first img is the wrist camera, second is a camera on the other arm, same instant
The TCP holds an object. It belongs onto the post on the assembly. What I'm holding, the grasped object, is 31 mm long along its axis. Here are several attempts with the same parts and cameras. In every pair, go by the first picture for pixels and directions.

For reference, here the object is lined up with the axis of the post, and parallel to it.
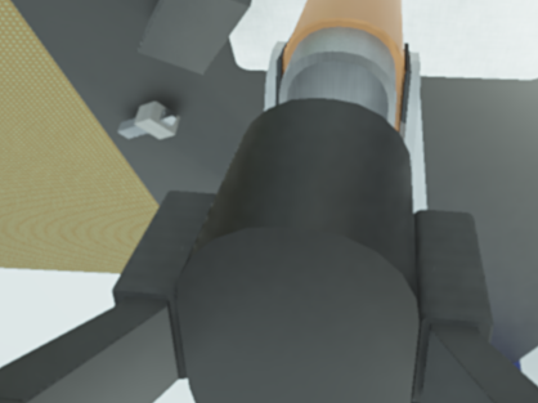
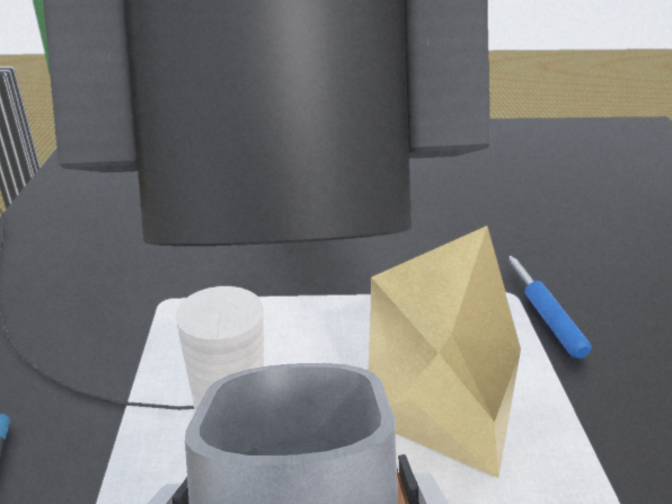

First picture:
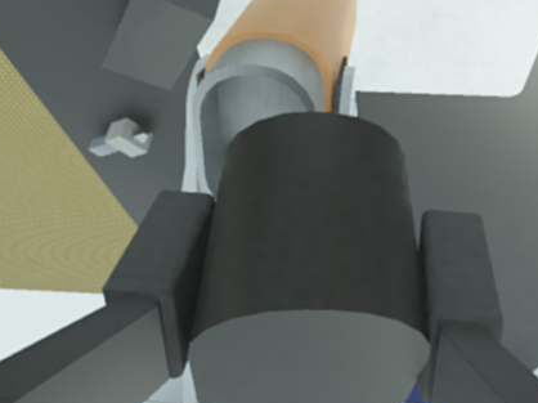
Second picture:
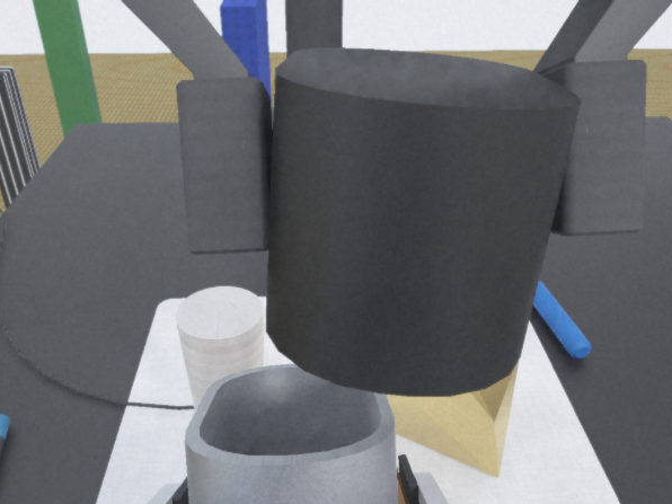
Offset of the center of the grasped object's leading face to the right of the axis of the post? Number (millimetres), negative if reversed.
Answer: 13.7

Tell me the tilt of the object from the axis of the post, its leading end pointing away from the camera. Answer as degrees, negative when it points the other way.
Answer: -16

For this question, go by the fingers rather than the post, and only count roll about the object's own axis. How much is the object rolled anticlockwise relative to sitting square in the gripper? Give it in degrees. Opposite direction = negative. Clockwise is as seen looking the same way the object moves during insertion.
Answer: -6

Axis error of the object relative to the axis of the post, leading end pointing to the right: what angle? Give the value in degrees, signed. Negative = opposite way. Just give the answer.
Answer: -11

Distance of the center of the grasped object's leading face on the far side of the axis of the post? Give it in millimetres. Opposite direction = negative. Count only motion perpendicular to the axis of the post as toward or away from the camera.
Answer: -5.1

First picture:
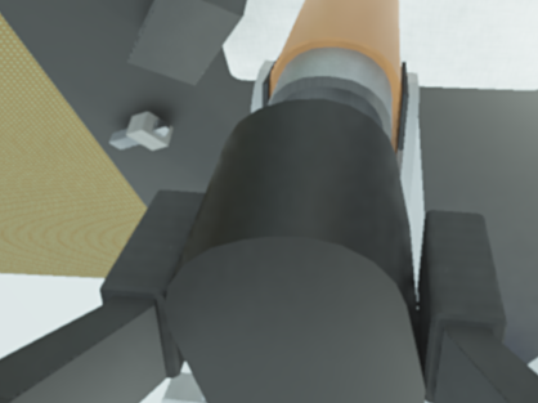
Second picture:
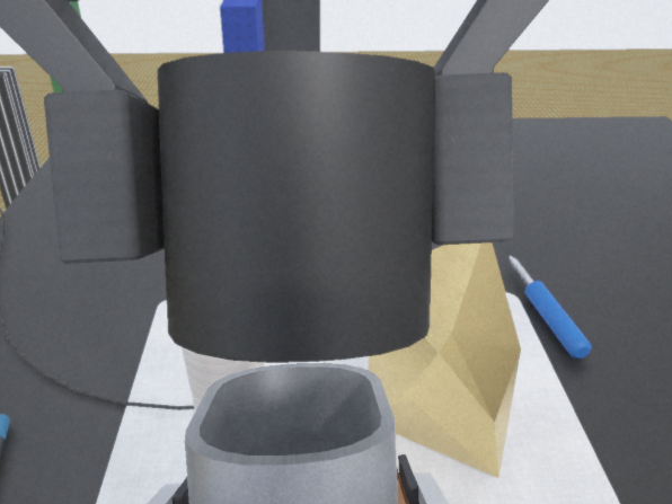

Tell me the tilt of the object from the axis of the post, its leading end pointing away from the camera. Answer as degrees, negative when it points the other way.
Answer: -2

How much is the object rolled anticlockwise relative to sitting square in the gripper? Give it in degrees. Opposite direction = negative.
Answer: 13

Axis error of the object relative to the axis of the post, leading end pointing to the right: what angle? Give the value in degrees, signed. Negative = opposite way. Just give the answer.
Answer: -3

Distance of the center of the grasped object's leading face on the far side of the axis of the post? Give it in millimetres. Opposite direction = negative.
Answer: -0.2

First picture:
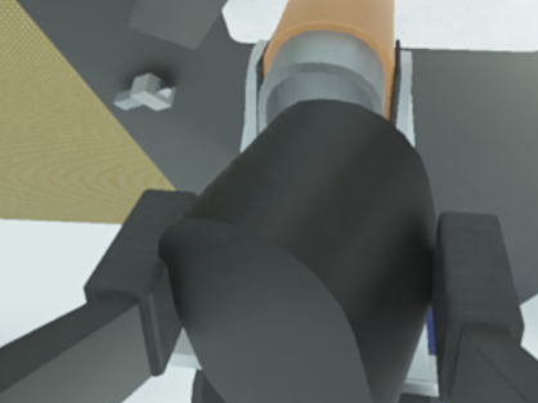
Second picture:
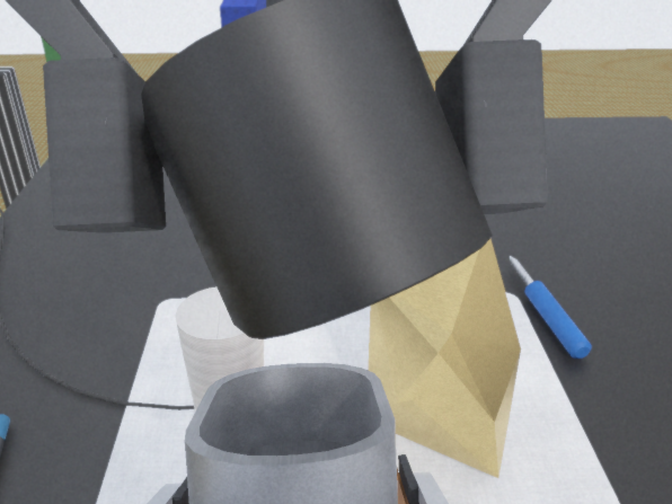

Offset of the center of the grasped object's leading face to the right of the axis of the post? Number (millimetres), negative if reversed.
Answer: 8.9

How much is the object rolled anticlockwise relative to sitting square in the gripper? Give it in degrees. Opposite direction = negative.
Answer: 14

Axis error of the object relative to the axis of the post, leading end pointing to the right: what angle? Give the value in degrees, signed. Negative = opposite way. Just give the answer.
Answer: 20
